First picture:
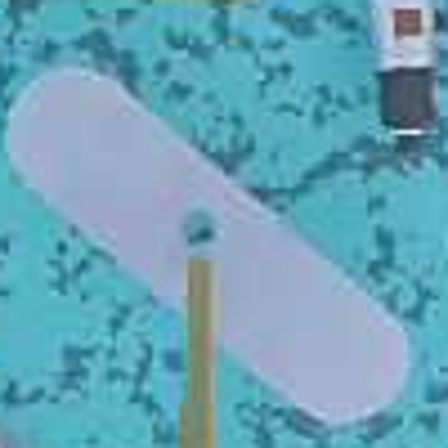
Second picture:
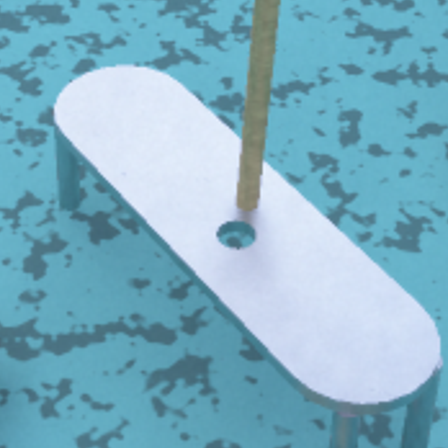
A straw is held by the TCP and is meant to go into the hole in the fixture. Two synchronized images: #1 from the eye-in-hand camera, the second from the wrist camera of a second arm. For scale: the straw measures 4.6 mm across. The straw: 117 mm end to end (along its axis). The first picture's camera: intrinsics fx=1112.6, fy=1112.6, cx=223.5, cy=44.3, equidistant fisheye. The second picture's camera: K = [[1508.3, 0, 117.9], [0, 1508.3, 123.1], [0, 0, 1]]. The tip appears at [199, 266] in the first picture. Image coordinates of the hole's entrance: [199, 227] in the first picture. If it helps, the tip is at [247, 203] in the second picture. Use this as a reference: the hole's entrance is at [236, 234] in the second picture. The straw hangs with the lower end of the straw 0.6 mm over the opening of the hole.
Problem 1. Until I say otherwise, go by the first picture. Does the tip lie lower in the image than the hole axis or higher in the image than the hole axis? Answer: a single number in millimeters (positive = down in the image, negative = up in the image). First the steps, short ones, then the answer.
Tip at [199, 266], hole at [199, 227]
Gap along the axis ≈ 0.6 mm
Pushed straight in, it lands at [199, 265]
Its miss has a component of 38.3 px down in the image
Scale that way ≈ 4.57 px/mm
Offset = 38.3 / 4.57 = 8.4 mm
So: 8.4
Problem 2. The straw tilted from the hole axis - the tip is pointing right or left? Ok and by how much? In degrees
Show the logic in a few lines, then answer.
Tip at [199, 266]
50 mm back along its center line: [197, 342]
If it were straight, that would be at [204, 321]
The difference has a component of 7.1 px left
At about 5.86 px/mm, that's 7.1 / 5.86 = 1.2 mm
Its rear end leans asin(1.2 / 50) = 1° that way, so its tip points right
So: Right, 1°
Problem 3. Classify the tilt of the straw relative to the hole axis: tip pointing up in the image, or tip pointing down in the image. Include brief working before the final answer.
Tip at [199, 266]
50 mm back along its center line: [197, 342]
If it were straight, that would be at [204, 321]
The difference has a component of 21.3 px down in the image
At about 5.62 px/mm, that's 21.3 / 5.62 = 3.8 mm
Its rear end leans asin(3.8 / 50) = 4° that way, so its tip points up in the image
So: Up
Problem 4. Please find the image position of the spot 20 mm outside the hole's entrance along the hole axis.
[201, 243]
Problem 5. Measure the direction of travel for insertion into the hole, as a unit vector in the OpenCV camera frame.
[-0.04, 0.01, 1.00]
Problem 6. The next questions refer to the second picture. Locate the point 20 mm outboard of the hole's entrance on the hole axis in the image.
[239, 157]
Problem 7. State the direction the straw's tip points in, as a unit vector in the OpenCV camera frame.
[-0.03, 0.80, 0.60]
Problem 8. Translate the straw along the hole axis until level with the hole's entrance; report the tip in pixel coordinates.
[247, 205]
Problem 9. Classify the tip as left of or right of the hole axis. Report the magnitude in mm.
Right, 1.8 mm
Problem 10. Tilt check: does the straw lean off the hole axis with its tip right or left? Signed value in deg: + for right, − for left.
-2
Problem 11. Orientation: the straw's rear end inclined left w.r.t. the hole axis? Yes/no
No
